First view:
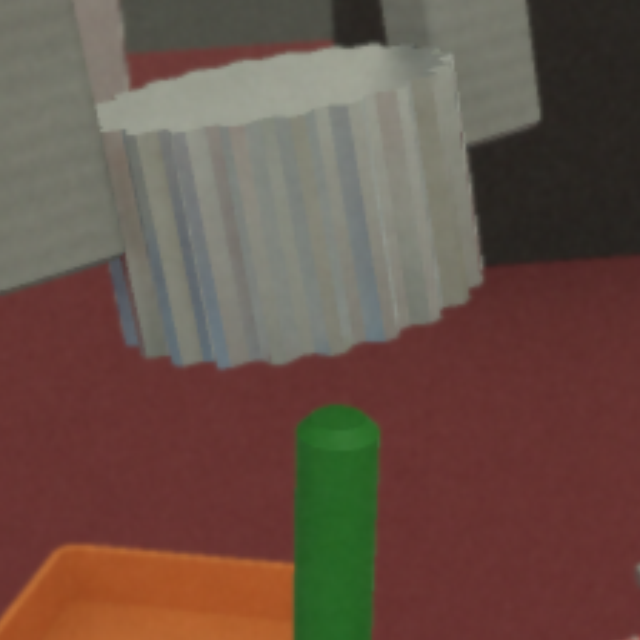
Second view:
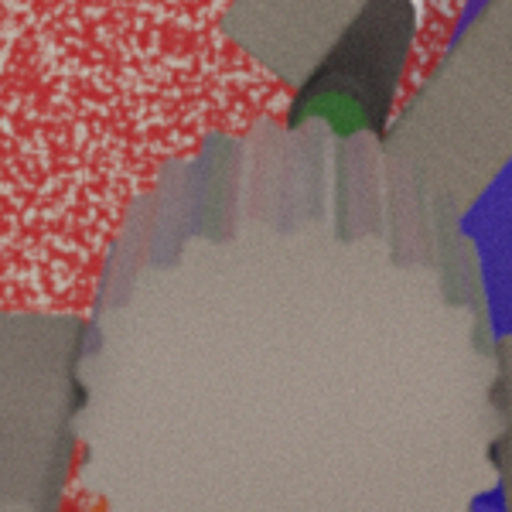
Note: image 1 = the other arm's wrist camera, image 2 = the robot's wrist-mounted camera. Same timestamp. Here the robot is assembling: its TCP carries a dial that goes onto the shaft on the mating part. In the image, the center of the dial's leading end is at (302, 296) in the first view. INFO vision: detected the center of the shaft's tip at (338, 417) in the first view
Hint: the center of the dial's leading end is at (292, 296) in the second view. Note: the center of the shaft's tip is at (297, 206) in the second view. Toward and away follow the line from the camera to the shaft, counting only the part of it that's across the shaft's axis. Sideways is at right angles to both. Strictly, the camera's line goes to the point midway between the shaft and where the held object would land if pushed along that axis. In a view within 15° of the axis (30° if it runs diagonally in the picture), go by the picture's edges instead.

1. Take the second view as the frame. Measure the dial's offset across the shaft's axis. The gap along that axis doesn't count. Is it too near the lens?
No

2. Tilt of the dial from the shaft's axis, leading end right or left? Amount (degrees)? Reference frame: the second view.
Left, 9 deg

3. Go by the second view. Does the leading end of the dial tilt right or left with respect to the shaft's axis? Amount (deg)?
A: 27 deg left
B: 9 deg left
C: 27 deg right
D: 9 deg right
B

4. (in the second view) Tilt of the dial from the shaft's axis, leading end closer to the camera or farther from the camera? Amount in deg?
Closer, 7 deg

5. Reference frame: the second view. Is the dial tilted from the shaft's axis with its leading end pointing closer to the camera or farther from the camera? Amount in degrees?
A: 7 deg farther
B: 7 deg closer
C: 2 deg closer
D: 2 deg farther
B

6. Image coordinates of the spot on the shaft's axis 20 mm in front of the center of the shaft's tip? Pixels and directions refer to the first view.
(345, 163)

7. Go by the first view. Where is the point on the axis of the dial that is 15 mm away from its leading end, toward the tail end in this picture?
(267, 101)

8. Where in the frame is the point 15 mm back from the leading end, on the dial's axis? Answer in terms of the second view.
(288, 413)

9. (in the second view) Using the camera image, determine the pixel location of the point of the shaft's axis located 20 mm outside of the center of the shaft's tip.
(260, 290)

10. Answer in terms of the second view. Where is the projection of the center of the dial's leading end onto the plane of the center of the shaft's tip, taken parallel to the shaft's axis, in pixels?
(306, 259)

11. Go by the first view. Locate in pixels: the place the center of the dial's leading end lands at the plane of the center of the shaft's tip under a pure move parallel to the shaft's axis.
(300, 399)
